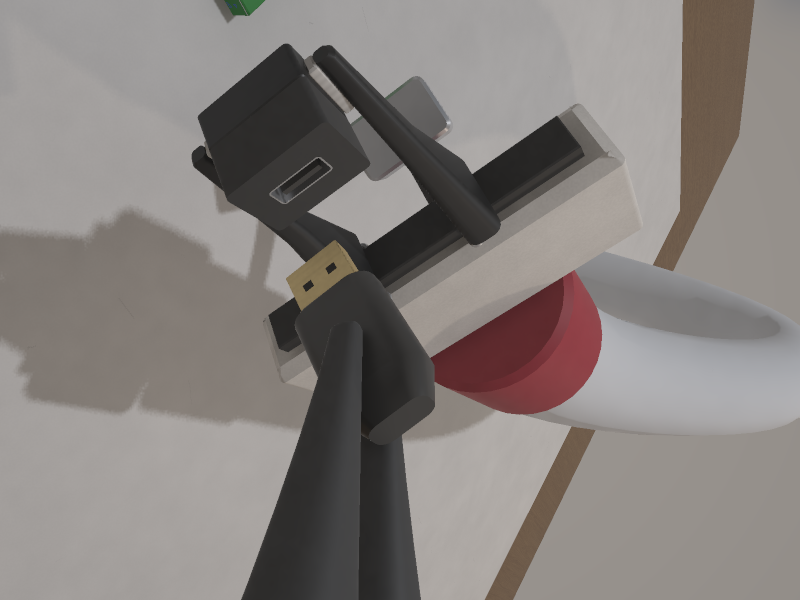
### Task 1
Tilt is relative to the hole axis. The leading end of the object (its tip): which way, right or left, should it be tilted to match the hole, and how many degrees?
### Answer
Right, 4°

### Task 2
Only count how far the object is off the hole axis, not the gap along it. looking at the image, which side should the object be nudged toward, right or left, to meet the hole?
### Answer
right

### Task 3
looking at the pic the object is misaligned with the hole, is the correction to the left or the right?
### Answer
to the right

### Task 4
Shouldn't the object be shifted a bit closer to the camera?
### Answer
Yes

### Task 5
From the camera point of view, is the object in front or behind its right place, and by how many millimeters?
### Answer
Behind, 1.9 mm

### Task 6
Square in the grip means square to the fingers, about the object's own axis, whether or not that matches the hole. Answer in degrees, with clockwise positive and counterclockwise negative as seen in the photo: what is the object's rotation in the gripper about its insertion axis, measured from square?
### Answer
-5°

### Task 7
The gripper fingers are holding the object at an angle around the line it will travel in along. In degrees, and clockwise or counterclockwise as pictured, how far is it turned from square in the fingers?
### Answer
5 degrees, counterclockwise

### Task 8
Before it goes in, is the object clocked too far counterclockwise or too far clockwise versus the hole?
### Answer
clockwise

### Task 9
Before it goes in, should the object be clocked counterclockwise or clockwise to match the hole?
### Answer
counterclockwise

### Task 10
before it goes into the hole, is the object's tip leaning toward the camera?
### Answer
no
